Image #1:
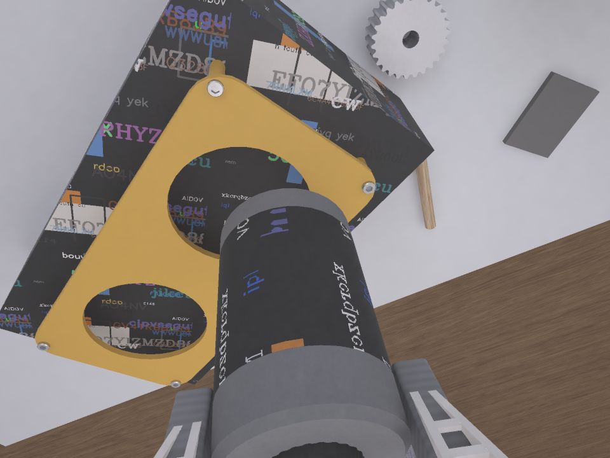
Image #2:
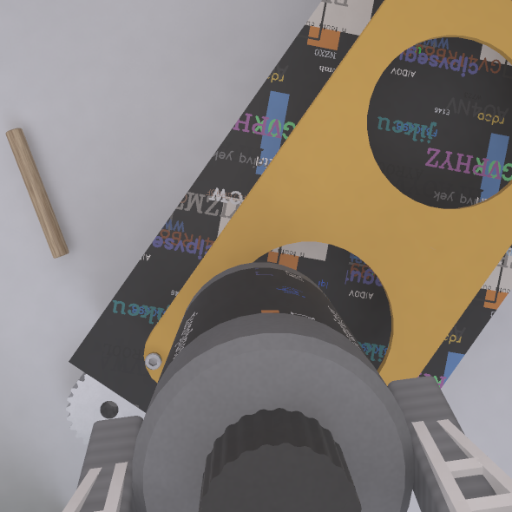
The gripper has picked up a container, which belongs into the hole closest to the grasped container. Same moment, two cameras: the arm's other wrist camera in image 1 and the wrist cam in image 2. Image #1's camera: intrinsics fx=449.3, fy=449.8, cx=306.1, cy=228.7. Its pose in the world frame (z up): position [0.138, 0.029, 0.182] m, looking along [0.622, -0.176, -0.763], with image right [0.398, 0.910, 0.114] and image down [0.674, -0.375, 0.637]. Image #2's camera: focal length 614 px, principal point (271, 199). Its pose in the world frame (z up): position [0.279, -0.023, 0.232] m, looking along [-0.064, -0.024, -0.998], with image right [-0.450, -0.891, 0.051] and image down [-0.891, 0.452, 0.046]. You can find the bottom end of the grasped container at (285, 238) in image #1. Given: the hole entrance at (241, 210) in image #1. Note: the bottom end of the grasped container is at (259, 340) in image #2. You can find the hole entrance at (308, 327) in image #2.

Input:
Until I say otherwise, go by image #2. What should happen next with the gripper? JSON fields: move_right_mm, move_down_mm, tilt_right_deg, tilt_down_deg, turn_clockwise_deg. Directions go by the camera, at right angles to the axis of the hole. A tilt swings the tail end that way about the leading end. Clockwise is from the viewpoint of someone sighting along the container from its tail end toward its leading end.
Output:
{"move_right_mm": 15.3, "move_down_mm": 0.7, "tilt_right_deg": 0, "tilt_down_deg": 0, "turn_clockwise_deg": 0}
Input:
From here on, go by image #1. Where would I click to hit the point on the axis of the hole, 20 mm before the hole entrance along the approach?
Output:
(241, 246)
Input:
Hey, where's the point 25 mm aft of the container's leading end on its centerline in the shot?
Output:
(292, 291)
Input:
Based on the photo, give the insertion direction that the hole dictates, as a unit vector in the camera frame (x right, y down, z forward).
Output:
[-0.11, -0.64, 0.76]
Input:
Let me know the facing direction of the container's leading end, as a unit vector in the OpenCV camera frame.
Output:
[-0.12, -0.63, 0.76]
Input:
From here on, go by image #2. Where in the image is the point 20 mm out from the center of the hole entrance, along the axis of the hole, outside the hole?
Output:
(316, 346)
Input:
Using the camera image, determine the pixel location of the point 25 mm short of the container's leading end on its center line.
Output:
(263, 369)
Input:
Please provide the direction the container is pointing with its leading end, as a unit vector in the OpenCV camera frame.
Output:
[-0.05, -0.05, 1.00]
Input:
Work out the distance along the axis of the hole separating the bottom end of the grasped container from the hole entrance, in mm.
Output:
15.8
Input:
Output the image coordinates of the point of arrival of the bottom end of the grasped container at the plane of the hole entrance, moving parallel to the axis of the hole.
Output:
(258, 326)
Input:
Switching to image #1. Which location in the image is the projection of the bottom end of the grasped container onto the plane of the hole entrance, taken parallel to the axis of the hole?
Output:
(282, 210)
